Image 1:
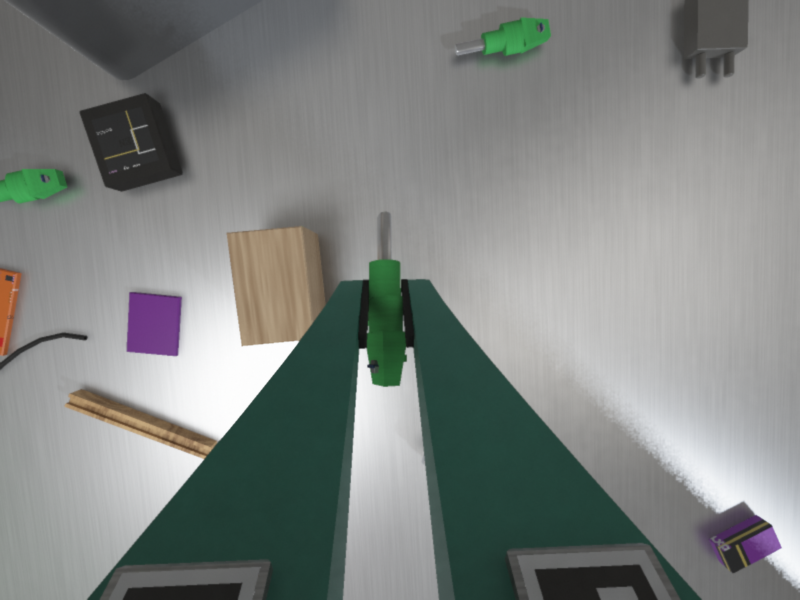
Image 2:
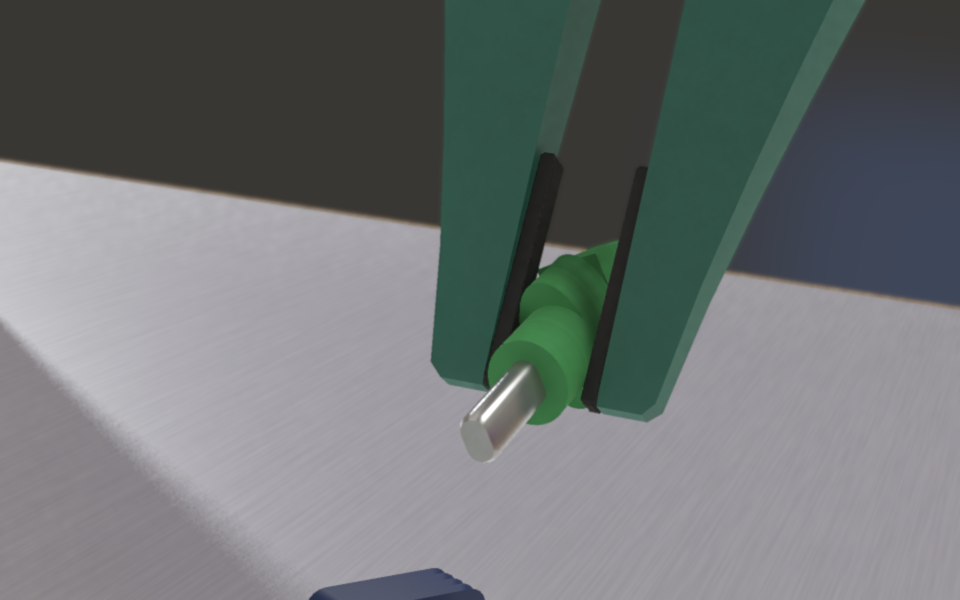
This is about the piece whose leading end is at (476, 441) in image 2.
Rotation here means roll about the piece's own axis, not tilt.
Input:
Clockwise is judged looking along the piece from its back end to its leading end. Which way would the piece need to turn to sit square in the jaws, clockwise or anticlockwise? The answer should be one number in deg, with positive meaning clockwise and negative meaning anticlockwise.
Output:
-25
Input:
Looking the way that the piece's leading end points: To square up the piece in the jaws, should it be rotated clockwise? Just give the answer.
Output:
No
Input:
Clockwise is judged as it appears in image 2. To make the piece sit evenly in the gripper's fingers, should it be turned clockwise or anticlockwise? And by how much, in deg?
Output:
Clockwise, 25°
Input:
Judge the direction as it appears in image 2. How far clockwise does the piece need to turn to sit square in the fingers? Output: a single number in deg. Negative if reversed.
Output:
25
